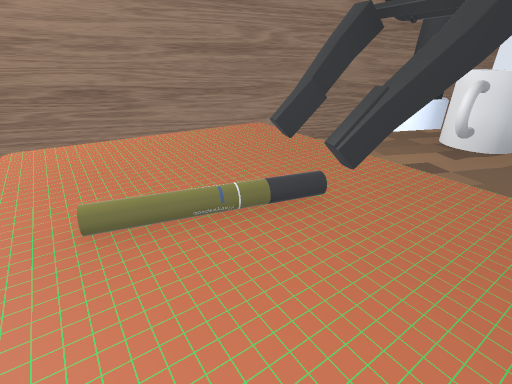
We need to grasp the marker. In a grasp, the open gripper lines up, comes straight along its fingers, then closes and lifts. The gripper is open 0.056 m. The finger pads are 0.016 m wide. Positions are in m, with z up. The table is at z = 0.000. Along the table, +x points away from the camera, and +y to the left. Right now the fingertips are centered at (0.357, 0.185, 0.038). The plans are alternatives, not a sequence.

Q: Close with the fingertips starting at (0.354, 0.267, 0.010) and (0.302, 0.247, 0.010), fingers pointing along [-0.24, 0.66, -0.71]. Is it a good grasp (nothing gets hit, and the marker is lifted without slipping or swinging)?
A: Yes

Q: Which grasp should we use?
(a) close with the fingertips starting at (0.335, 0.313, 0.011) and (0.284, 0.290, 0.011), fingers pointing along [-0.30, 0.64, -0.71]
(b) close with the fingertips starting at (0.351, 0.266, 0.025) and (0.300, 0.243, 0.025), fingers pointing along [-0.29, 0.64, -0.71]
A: (a)

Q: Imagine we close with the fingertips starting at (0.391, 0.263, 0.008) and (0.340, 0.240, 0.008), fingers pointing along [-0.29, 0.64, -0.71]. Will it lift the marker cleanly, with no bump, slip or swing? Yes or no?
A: No

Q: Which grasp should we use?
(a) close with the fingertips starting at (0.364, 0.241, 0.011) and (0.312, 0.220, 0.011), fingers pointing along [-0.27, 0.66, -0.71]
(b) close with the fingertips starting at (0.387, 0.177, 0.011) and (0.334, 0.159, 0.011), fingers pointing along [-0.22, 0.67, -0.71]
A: (a)

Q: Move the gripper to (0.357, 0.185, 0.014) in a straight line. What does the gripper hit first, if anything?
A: Nothing

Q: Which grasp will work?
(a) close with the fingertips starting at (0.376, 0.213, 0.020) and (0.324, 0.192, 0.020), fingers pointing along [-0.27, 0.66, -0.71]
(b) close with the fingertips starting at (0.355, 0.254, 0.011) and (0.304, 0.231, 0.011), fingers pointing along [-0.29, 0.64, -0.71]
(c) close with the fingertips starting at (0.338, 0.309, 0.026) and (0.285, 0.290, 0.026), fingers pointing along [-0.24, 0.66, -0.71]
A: (b)

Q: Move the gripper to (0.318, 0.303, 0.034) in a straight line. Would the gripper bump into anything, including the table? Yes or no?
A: No

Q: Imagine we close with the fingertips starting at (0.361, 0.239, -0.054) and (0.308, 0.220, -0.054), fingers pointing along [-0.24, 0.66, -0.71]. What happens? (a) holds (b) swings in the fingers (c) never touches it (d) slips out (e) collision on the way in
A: e
